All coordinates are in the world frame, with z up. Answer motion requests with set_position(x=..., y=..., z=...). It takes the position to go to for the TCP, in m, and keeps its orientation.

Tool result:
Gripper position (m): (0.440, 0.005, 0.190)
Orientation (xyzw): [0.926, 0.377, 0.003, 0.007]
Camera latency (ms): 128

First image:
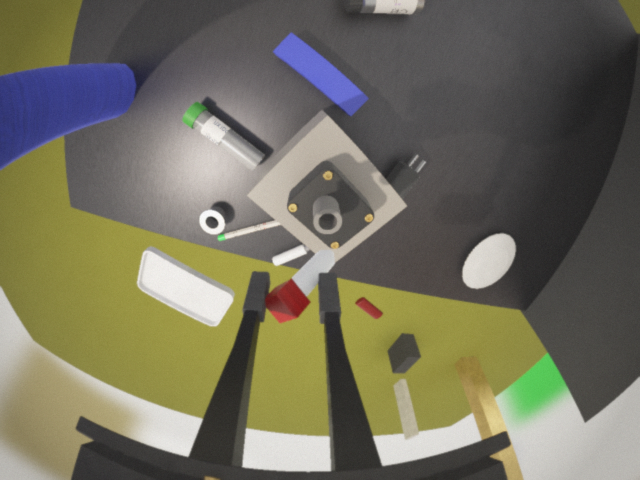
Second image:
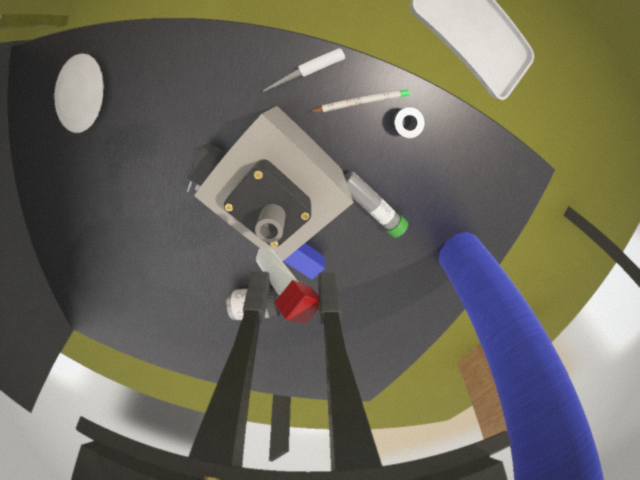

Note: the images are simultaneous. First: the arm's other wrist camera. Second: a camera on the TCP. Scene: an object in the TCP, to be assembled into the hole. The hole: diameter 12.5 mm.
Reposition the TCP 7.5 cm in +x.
set_position(x=0.515, y=0.005, z=0.190)
